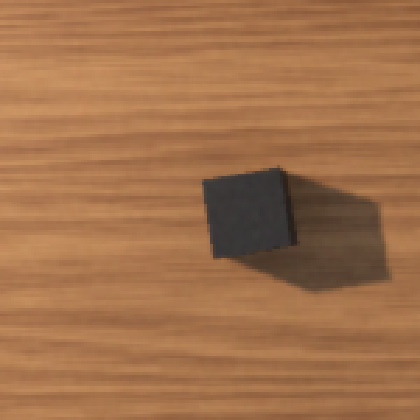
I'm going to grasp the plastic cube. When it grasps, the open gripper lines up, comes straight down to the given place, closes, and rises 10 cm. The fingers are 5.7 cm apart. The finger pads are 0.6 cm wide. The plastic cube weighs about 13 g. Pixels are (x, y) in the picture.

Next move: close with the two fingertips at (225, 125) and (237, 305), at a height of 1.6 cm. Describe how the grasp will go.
It's held firmly, and lifts cleanly.
